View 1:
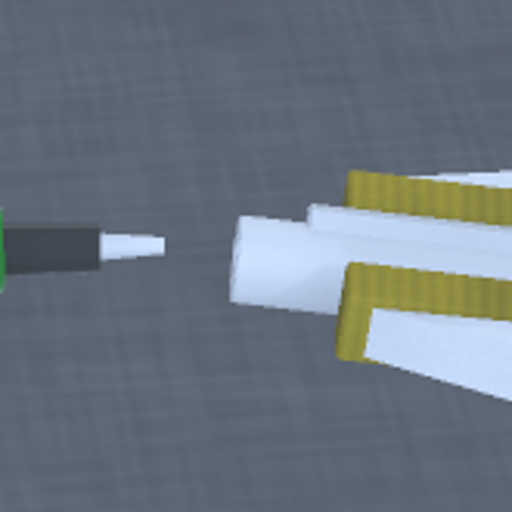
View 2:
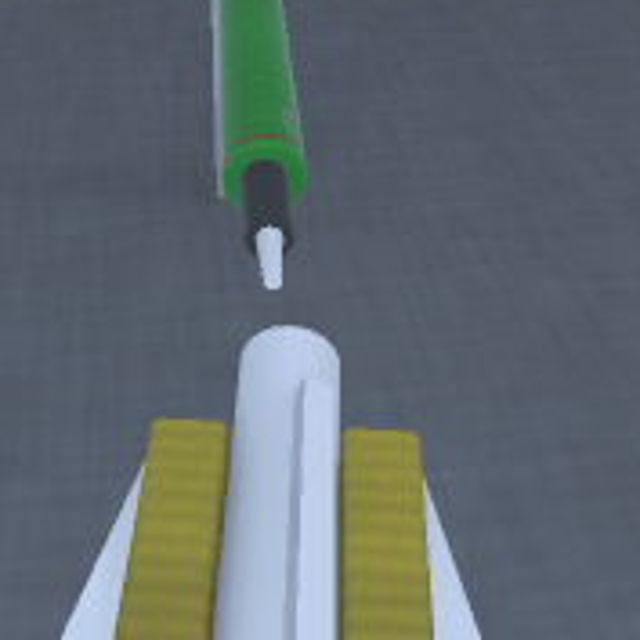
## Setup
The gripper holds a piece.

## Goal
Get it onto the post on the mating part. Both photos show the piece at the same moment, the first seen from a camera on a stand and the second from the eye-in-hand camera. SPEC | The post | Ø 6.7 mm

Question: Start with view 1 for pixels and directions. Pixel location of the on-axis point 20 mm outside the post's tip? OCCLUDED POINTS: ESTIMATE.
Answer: [328, 242]
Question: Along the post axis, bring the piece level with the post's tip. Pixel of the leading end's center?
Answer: [163, 260]
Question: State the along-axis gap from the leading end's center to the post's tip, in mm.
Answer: 8.7
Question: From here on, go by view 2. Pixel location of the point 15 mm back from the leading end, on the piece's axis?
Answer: [284, 491]
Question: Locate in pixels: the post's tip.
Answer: [272, 282]
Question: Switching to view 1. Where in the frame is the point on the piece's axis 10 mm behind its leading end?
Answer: [315, 268]
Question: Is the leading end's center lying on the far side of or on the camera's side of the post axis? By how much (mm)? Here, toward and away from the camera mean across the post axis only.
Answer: 3.2 mm to the far side
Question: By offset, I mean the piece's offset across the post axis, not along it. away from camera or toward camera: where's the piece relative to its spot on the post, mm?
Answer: away from camera, 3.2 mm
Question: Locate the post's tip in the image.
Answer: [164, 245]
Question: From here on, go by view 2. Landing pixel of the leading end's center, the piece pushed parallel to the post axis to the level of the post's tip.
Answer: [285, 307]
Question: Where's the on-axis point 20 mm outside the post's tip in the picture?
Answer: [284, 419]
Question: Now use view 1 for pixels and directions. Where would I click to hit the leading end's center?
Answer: [234, 258]
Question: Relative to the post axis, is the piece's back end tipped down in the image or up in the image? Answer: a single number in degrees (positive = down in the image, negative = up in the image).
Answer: +8
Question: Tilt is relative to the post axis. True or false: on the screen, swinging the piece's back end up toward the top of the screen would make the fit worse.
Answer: False
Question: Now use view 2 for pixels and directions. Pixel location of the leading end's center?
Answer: [290, 363]
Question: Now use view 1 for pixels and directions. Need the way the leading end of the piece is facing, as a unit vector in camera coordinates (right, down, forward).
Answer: [-0.99, -0.12, 0.05]
